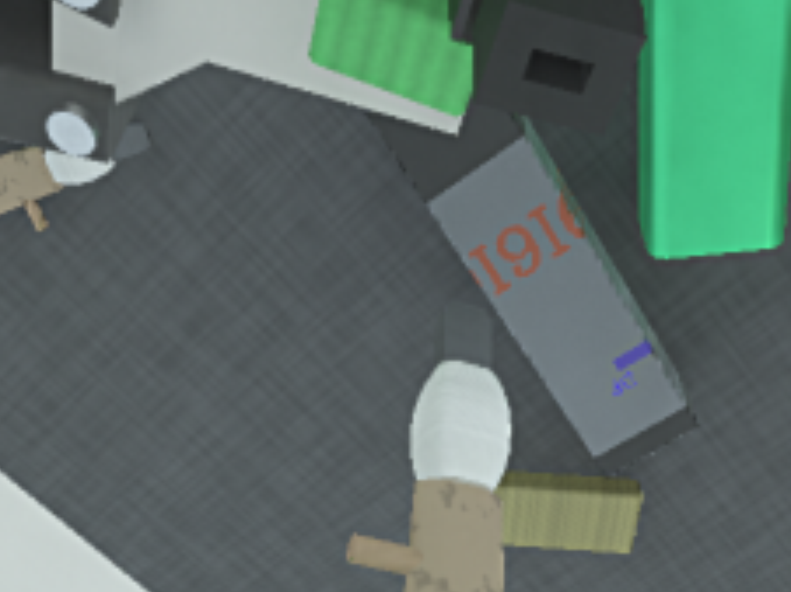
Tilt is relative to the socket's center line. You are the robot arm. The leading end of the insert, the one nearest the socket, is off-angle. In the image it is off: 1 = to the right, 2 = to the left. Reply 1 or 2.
1

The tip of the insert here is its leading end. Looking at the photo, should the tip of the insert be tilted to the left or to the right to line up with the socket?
To the left.

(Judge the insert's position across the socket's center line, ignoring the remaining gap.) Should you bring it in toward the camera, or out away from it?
In toward the camera

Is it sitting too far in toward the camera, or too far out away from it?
Too far out away from it

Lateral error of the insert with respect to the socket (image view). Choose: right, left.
Left

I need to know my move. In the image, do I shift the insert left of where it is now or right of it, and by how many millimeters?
Right of it, 8.6 mm

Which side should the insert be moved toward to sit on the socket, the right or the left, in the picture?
right

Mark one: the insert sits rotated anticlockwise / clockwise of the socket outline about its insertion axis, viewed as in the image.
clockwise

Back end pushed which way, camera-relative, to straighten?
Toward the camera.
